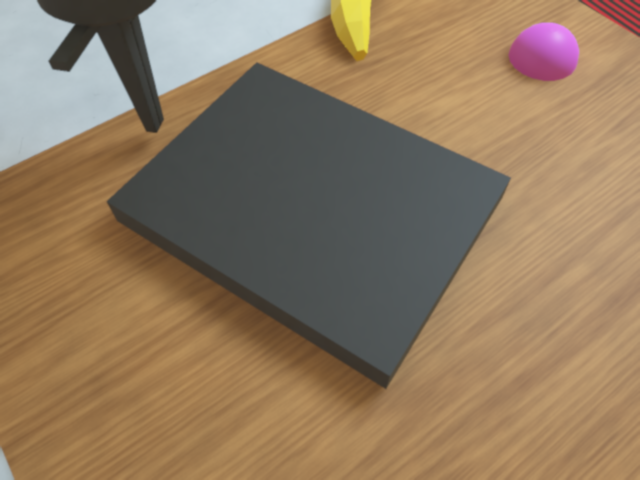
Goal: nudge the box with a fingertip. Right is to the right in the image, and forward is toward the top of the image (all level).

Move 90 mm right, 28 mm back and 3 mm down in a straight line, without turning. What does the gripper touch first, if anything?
The box
